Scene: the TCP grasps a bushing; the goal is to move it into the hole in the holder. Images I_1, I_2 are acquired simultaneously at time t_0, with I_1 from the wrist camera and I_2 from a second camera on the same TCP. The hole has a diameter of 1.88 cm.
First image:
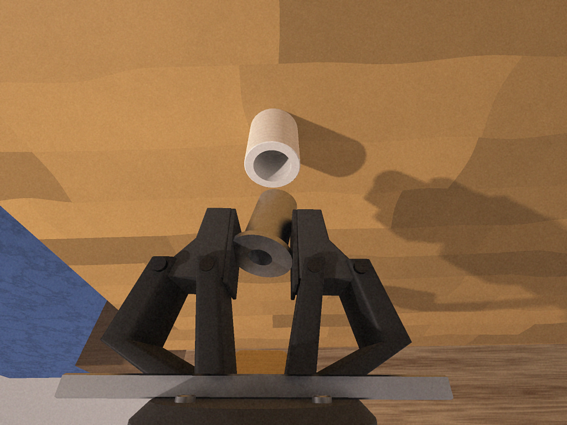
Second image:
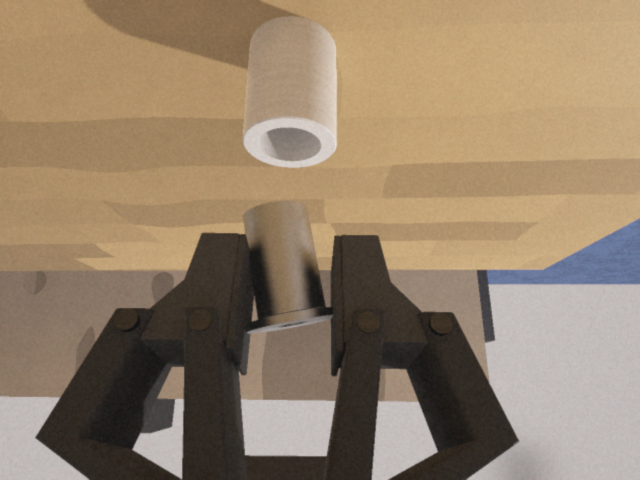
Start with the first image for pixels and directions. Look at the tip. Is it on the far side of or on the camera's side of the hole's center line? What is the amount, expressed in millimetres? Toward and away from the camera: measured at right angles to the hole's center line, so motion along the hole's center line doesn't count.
4 mm to the far side
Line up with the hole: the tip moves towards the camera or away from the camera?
towards
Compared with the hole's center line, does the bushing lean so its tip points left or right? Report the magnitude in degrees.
11.3° right
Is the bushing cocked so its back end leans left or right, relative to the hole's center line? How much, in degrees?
11.3° left
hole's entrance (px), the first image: x=272, y=166
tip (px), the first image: x=277, y=204
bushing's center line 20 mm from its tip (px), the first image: x=266, y=237
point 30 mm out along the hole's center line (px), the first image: x=270, y=209
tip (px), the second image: x=275, y=213
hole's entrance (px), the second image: x=289, y=145
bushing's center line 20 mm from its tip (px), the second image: x=287, y=285
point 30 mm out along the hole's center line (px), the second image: x=286, y=241
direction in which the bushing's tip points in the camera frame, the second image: [-0.18, -0.95, 0.25]
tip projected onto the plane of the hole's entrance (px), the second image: x=278, y=138
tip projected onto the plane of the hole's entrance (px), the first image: x=278, y=173
